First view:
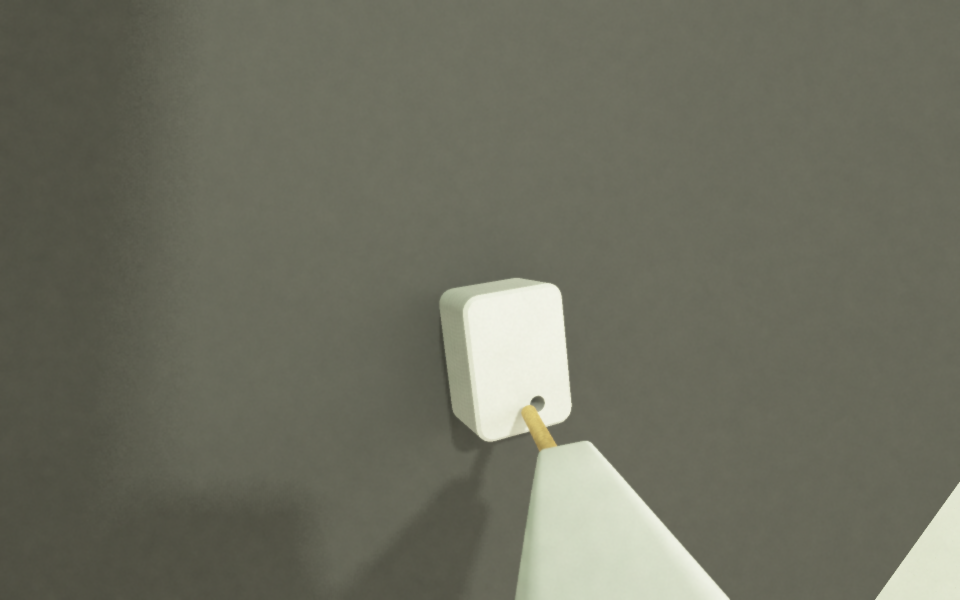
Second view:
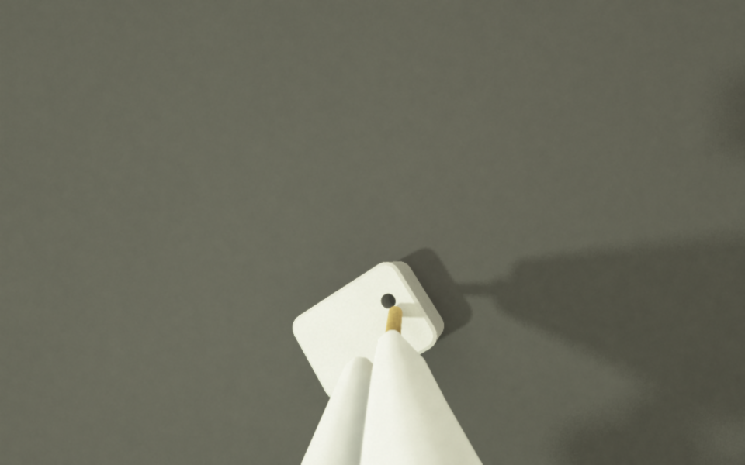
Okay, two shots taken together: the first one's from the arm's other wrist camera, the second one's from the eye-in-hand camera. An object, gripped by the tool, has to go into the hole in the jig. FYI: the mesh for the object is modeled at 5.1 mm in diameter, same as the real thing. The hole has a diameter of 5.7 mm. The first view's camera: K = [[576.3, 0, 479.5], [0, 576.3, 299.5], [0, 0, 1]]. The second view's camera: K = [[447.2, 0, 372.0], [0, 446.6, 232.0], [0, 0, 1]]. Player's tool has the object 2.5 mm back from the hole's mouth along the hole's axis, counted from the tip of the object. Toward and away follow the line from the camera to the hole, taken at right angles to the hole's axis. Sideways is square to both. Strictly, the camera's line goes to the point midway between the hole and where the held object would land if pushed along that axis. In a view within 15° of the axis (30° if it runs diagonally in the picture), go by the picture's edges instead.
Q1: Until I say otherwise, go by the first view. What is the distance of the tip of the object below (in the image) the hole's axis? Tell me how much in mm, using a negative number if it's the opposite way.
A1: 3.8

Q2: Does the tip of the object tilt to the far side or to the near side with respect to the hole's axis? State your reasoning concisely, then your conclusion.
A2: Tip at (528, 411)
20 mm back along its center line: (541, 436)
If it were straight, that would be at (558, 430)
The difference has a component of 10.2 px to the near side
At about 2.81 px/mm, that's 10.2 / 2.81 = 3.6 mm
Its tail end leans asin(3.6 / 20) = 10° that way, so its tip points to the far side
So: far side

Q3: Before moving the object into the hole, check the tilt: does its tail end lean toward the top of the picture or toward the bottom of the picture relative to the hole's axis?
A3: down

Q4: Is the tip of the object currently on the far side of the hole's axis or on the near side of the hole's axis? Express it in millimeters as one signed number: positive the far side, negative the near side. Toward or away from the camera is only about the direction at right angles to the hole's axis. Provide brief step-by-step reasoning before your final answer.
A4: The first view: tip at (528, 411), hole at (537, 403)
The second view: tip at (395, 312), hole at (388, 301)
Let g be the gap along the axis, d the offset away from the first view's camera, and s the offset downward in the first view
s ≈ 3.8 mm
In the first view it looks -1.3 mm out along the axis: 0.53 g + 0.85 d - 0.02 s = -1.3
In the second view it looks -0.8 mm out along the axis: 0.25 g - 0.53 d - 0.81 s = -0.8
Solving: g = 2.6 mm, d = -3.1 mm
So: -3.1

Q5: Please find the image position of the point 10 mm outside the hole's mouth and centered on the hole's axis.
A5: (551, 412)

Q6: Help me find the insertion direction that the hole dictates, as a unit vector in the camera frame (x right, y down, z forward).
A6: [-0.37, -0.11, 0.92]

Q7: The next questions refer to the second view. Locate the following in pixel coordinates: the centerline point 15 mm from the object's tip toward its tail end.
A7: (393, 327)

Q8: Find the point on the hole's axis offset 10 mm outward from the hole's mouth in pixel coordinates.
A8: (381, 303)

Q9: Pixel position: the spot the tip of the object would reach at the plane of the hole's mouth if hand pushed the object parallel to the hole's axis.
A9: (396, 311)

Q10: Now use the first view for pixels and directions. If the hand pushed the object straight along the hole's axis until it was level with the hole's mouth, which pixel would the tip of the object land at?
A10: (524, 409)
